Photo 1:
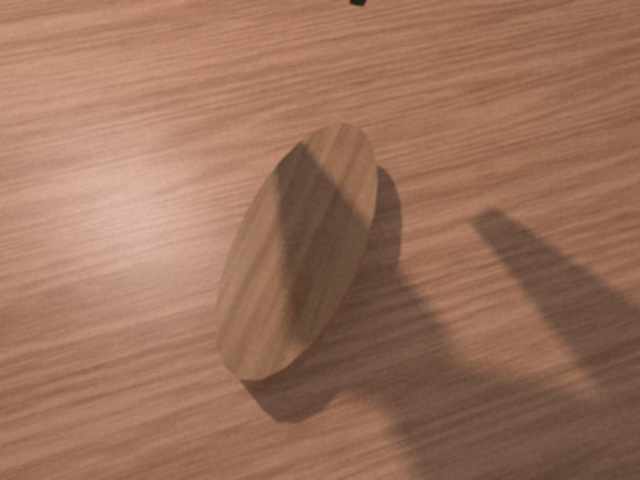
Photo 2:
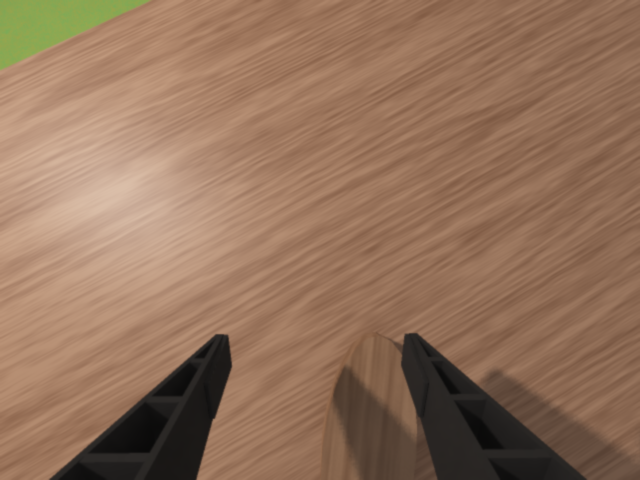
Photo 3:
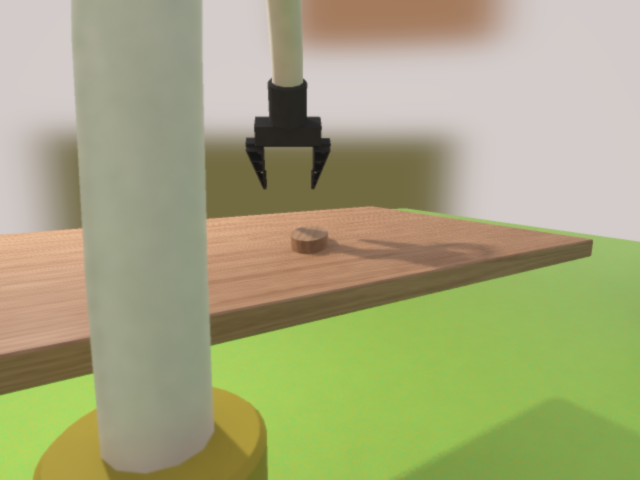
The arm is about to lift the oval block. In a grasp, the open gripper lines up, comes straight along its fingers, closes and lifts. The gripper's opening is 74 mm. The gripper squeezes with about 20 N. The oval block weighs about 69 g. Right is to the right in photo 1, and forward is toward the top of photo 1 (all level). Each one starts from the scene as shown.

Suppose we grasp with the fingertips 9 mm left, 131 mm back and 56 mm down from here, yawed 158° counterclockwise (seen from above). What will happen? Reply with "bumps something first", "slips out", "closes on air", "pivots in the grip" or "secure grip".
closes on air

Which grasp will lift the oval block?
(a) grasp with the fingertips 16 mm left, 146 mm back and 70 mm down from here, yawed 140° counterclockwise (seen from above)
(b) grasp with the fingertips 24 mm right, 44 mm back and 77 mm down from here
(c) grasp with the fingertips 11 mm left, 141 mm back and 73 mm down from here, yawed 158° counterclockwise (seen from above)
(b)

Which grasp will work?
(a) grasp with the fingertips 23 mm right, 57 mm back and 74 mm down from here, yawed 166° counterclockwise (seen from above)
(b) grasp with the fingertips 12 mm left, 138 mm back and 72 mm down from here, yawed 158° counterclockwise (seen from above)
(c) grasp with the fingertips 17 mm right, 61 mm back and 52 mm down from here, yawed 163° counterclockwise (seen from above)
(a)

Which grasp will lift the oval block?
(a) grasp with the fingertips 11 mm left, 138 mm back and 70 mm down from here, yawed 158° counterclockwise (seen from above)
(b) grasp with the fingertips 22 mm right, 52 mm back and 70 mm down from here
(b)

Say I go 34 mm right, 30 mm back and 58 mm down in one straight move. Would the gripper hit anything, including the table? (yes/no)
no

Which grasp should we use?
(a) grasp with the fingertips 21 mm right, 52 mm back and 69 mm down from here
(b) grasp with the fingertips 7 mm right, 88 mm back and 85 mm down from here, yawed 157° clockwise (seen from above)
(a)

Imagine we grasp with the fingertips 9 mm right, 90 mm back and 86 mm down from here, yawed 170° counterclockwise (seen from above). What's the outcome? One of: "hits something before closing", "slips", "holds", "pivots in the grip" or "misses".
hits something before closing

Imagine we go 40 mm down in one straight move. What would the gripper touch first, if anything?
Nothing

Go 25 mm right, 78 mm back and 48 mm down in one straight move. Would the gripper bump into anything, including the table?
No.
